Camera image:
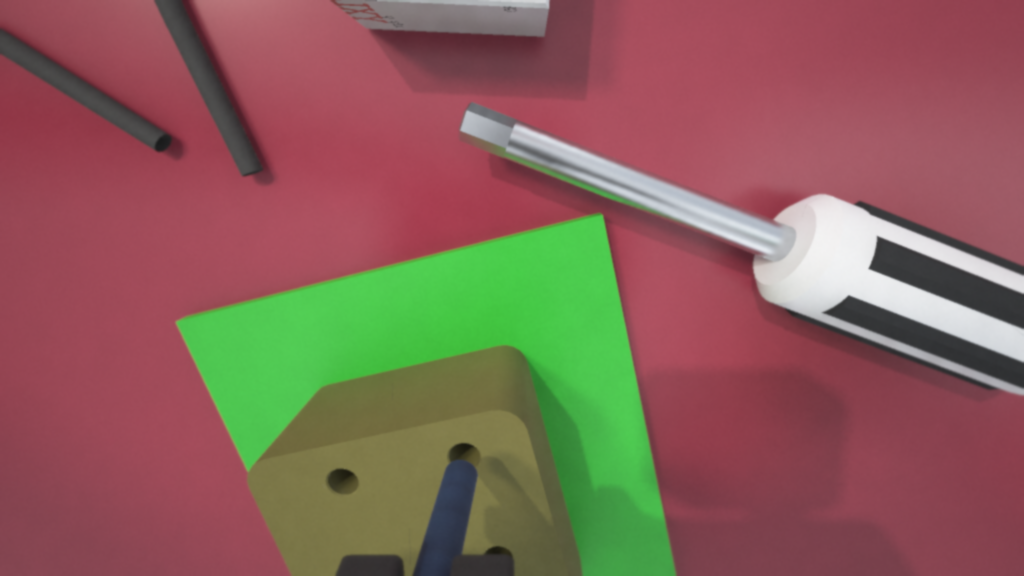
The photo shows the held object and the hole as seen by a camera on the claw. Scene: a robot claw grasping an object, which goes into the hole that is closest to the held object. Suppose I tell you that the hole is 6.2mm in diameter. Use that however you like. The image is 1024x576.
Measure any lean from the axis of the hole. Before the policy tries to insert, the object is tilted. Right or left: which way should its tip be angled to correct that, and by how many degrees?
Left, 2 degrees
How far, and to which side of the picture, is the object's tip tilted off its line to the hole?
2° to the right
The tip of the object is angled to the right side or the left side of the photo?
It is angled to the right side.
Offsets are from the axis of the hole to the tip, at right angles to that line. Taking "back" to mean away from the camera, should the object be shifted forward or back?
back
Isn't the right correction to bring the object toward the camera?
No
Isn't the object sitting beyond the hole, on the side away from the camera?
No
